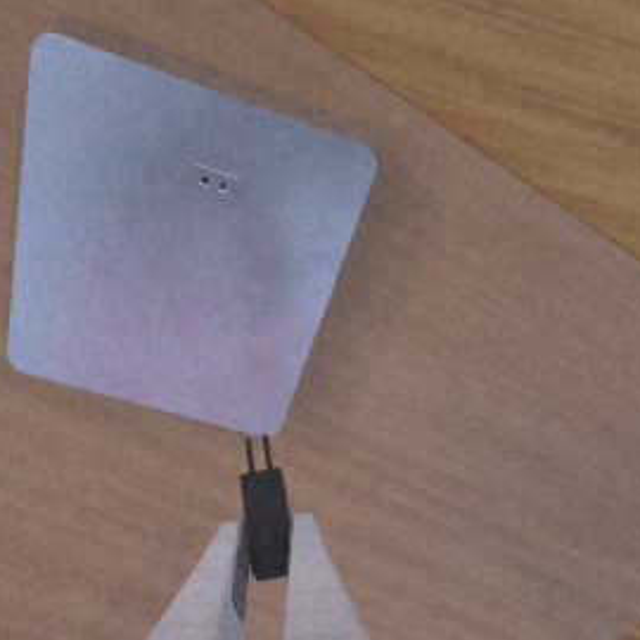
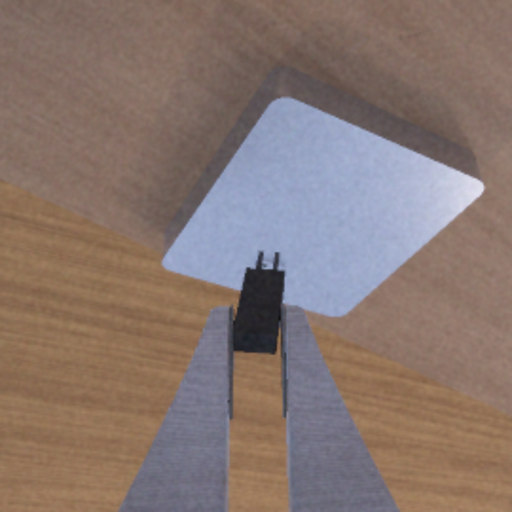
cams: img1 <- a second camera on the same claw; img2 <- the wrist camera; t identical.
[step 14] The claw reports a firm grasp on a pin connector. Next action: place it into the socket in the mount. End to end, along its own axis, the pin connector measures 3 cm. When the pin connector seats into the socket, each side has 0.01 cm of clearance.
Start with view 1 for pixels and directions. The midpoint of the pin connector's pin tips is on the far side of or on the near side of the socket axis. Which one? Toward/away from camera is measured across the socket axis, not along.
Far side

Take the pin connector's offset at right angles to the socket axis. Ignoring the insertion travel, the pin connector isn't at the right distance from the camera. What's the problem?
It's too far from the camera.

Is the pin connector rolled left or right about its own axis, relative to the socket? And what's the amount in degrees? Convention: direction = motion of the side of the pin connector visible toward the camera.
Left, 28 degrees

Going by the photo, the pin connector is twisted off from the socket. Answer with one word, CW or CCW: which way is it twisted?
CCW

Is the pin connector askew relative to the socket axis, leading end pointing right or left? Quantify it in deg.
Left, 13 degrees

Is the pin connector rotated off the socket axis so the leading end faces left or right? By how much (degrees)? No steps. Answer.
Left, 13 degrees

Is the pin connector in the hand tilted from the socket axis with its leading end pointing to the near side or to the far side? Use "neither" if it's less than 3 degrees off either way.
Near side

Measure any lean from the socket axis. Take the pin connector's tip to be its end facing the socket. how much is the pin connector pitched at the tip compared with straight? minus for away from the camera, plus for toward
+15°

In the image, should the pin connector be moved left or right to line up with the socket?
Left

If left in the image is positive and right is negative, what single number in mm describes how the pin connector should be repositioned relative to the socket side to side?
+16.0 mm
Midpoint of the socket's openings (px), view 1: [213, 184]
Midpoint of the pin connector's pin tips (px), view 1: [256, 437]
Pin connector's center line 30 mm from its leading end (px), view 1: [275, 572]
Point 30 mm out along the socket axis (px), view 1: [194, 259]
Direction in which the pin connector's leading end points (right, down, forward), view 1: [-0.16, -0.88, 0.45]
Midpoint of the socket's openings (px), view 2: [269, 267]
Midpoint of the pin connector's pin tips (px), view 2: [269, 253]
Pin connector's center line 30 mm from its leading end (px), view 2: [254, 343]
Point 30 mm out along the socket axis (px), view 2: [271, 360]
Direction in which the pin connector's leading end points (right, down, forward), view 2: [0.04, -0.53, 0.85]
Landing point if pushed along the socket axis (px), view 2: [267, 168]
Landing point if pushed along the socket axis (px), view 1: [264, 364]
